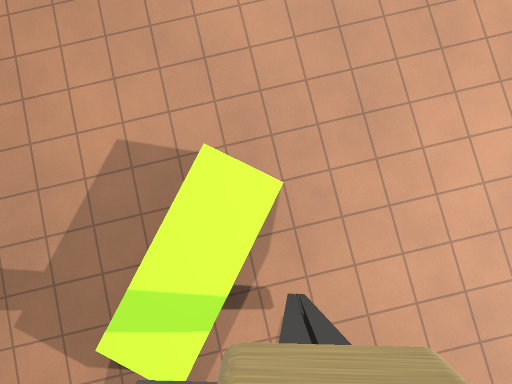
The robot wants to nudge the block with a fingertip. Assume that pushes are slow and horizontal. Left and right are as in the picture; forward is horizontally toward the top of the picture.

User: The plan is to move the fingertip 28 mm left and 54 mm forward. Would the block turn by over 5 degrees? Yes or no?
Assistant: Yes

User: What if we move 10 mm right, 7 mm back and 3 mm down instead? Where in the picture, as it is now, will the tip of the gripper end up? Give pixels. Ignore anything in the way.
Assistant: (315, 317)
